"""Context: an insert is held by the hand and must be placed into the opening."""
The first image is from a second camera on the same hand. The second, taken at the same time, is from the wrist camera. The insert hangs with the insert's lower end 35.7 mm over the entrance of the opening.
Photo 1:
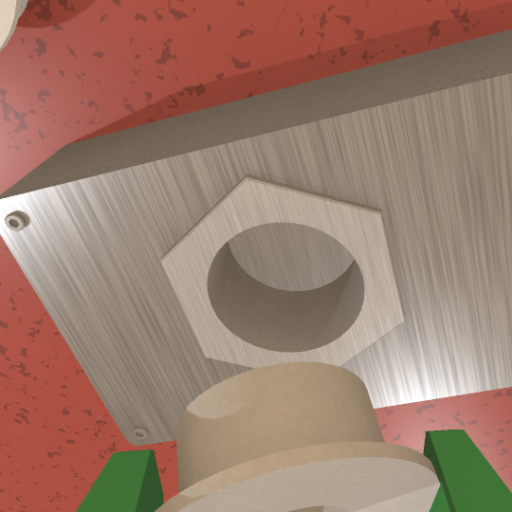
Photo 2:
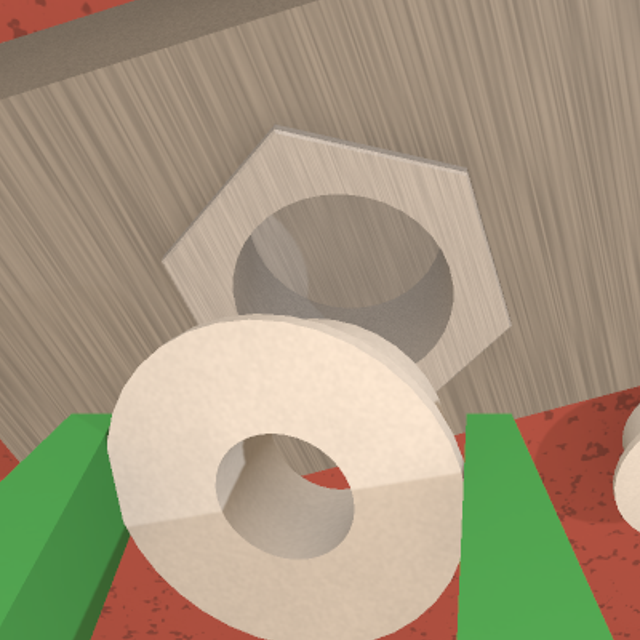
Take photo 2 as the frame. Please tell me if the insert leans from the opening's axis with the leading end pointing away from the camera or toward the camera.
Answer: away
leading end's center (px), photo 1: (275, 419)
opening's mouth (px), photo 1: (285, 291)
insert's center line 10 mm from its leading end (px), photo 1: (286, 479)
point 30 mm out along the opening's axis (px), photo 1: (271, 391)
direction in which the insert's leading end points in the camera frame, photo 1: [-0.22, -0.66, 0.72]
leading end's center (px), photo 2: (331, 434)
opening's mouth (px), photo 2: (345, 297)
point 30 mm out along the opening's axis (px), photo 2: (341, 410)
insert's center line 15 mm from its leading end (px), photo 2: (292, 488)
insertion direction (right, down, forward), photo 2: [-0.11, -0.66, 0.74]
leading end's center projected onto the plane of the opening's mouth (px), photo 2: (337, 294)
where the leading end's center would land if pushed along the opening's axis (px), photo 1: (291, 293)

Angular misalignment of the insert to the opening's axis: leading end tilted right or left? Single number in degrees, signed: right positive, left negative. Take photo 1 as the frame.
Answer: -17

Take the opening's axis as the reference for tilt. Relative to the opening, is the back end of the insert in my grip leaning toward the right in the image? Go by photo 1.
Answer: Yes
